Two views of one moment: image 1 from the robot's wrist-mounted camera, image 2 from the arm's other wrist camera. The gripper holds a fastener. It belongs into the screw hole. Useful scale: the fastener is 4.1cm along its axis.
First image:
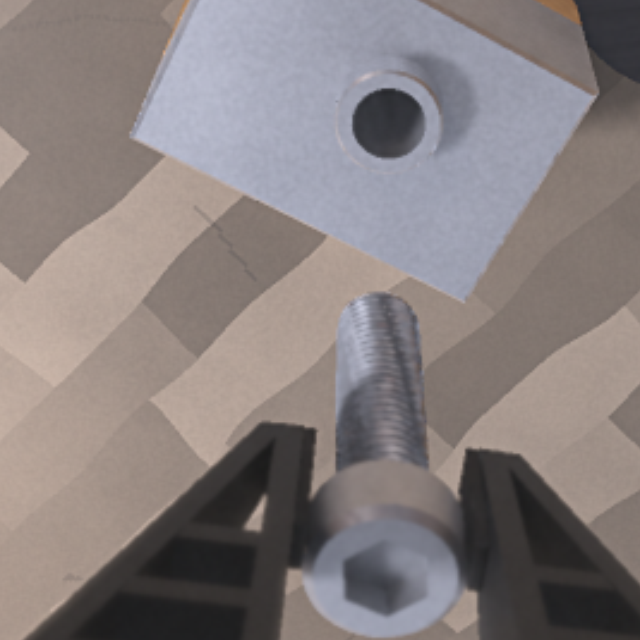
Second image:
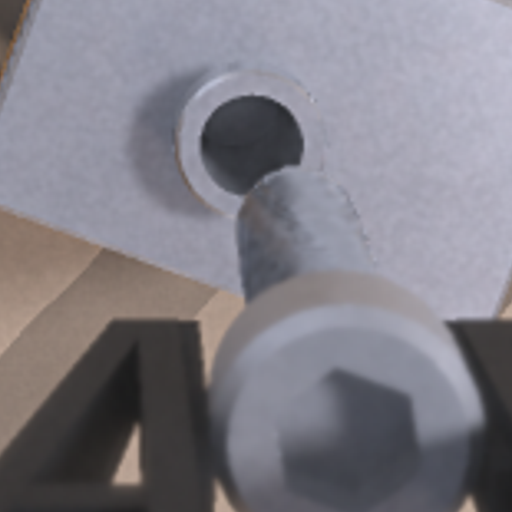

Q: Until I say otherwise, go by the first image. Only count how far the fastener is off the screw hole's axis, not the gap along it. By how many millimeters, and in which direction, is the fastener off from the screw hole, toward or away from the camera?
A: 3.2 mm away from the camera

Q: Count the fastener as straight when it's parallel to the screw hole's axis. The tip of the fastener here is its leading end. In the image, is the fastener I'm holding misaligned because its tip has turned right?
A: No
